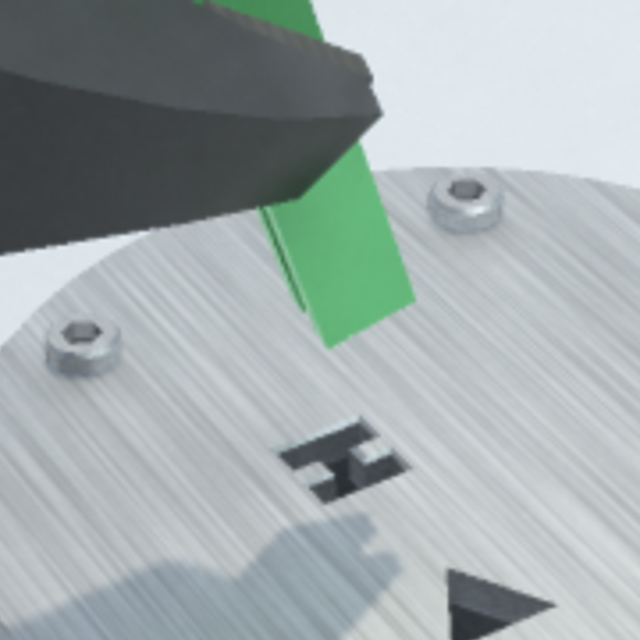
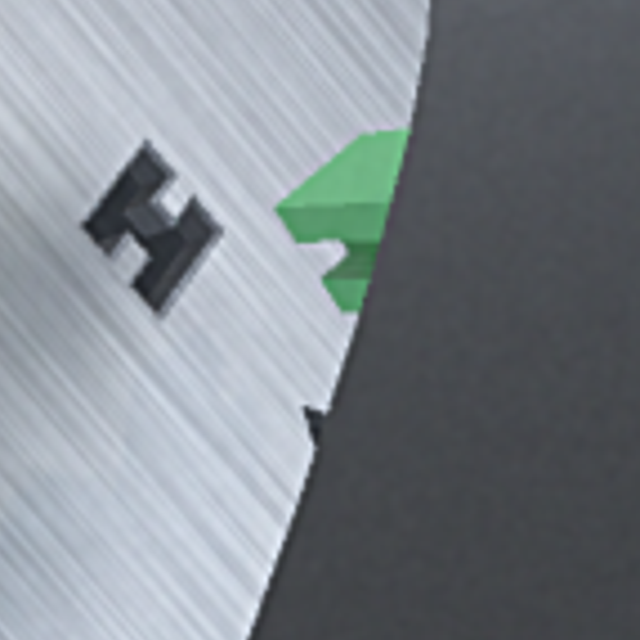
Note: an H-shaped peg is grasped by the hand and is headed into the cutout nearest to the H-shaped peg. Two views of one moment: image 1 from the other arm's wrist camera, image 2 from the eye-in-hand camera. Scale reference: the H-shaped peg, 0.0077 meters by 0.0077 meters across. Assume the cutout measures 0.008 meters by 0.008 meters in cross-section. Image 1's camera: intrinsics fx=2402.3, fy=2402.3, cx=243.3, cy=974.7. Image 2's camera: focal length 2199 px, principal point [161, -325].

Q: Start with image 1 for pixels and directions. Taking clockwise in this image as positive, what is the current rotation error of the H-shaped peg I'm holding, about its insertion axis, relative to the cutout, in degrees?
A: +8°
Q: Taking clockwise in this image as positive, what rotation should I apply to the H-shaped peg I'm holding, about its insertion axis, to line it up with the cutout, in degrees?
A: -8°
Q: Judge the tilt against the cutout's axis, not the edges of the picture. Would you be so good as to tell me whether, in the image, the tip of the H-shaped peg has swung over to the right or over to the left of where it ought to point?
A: It has swung 16° over to the right.
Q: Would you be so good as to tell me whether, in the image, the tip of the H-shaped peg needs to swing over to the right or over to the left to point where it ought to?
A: It needs to swing 16° over to the left.
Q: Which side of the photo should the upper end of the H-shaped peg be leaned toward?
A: The right.
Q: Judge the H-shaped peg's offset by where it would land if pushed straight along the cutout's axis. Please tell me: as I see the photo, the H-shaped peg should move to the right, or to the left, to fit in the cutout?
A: To the left
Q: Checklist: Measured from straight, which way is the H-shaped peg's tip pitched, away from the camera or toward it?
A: The tip is pitched 6° away from the camera.
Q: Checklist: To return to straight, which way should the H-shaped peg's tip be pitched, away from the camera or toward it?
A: The tip should be pitched 6° toward the camera.
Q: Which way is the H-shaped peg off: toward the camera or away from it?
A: Toward the camera, 3.3 mm.
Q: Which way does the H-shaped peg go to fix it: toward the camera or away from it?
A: Away from the camera, 3.3 mm.
